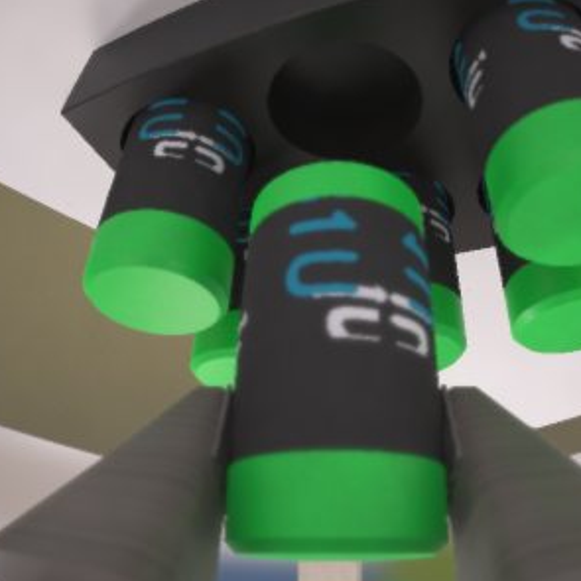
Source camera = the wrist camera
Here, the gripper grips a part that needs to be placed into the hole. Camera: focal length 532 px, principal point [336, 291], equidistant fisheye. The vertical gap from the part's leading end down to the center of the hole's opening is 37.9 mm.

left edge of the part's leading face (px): [263, 215]
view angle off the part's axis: 51°
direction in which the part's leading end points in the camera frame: [0.00, -0.86, 0.52]
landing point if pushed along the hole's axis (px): [336, 106]
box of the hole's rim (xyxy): [267, 40, 422, 160]

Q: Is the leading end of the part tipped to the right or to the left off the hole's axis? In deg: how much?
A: 0°
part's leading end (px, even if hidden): [336, 214]
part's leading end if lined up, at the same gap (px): [347, 213]
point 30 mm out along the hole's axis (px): [346, 187]
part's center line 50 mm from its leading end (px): [336, 439]
